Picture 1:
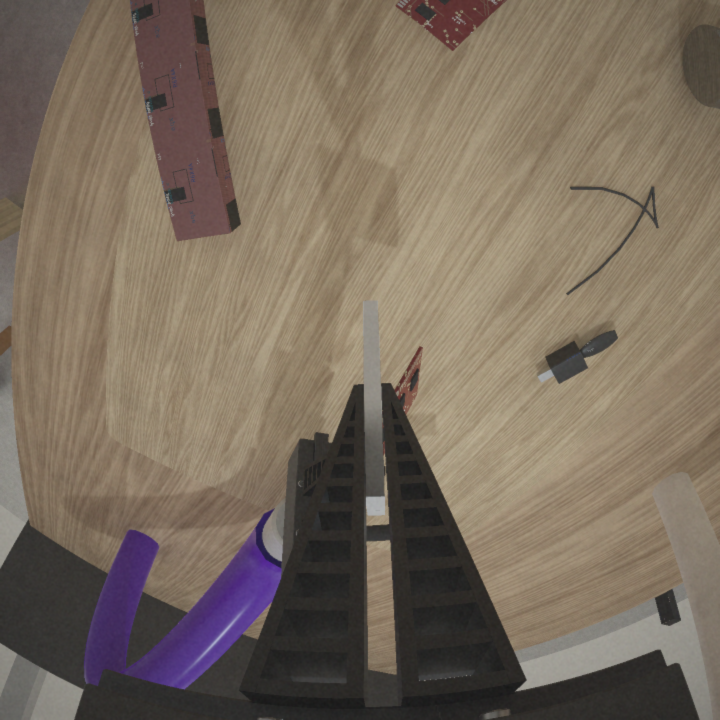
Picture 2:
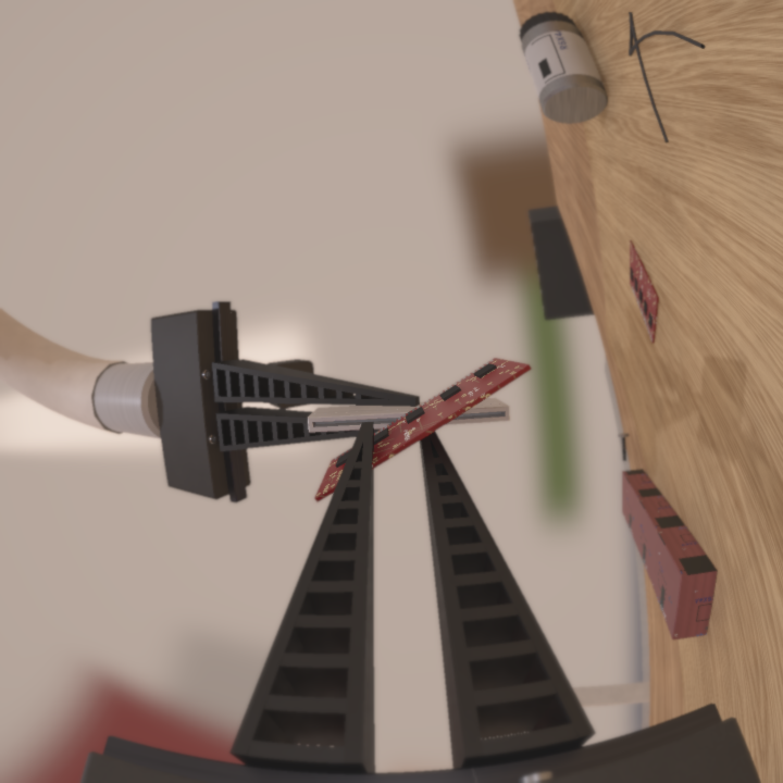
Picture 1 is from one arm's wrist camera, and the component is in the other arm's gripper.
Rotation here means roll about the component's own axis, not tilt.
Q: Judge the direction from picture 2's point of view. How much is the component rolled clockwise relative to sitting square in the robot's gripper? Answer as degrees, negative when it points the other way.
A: -29.2

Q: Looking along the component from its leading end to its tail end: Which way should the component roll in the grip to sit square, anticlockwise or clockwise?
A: Anticlockwise

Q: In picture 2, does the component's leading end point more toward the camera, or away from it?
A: Away

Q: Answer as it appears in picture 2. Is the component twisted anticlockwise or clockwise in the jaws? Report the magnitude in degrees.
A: Anticlockwise, 29.2 deg
